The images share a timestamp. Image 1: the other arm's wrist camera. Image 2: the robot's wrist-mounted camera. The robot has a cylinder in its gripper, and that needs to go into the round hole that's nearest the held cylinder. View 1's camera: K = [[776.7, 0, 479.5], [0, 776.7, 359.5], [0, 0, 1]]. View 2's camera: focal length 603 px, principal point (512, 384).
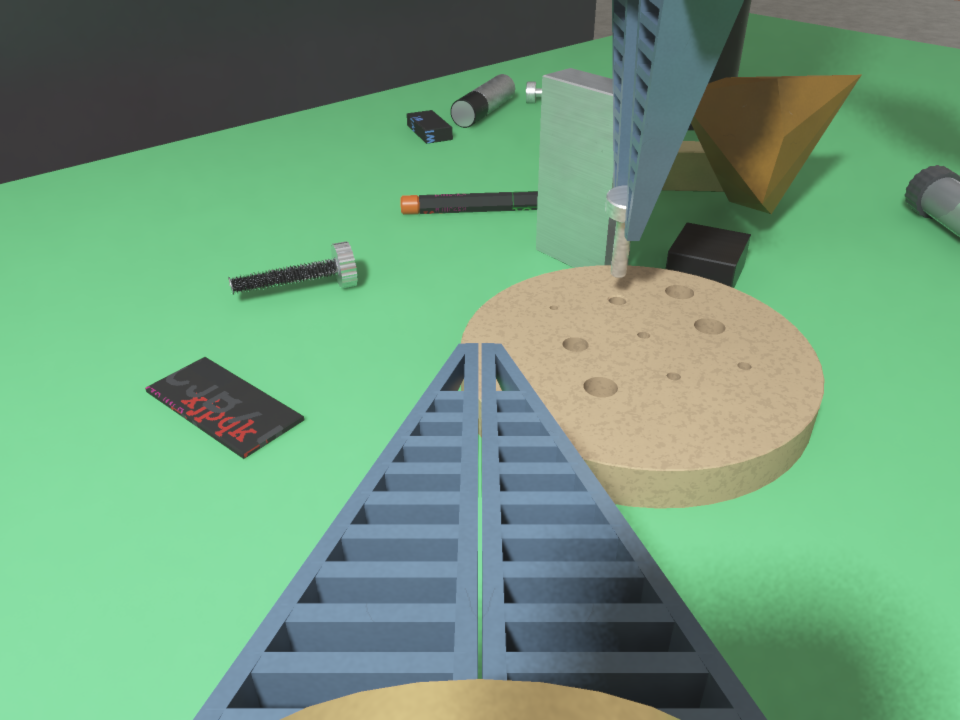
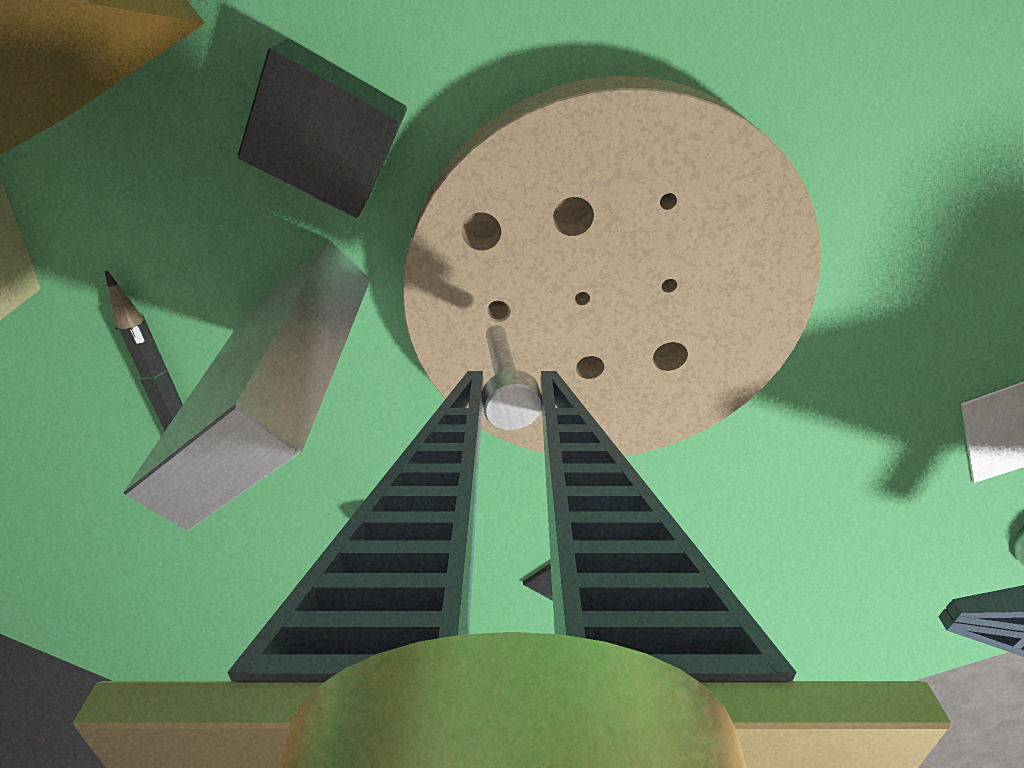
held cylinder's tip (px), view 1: (618, 274)
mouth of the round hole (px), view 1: (617, 299)
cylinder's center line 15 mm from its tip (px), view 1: (622, 241)
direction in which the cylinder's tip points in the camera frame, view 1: [0.02, 0.72, 0.69]
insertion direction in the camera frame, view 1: [0.01, 0.82, 0.57]
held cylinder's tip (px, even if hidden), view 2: (495, 332)
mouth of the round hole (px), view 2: (497, 311)
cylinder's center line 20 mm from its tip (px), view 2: (505, 375)
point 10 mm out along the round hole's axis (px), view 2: (497, 329)
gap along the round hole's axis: 10.6 mm
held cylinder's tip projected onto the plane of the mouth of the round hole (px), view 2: (496, 313)
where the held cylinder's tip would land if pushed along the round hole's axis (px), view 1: (615, 299)
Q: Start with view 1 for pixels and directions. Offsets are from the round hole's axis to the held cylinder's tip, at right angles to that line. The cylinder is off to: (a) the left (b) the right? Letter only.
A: a
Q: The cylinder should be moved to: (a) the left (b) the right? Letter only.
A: b
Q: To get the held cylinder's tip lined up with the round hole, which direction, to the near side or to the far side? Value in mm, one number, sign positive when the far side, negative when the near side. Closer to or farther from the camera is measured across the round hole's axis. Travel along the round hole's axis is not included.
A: -0.3
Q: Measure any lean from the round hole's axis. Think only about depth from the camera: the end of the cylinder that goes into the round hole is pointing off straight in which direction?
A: Away from the camera
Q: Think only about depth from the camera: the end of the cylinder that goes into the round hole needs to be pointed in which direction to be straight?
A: Toward the camera
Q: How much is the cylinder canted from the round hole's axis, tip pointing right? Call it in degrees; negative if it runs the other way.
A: -1
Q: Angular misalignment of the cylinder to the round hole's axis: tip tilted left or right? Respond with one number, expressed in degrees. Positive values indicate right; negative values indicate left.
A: -1
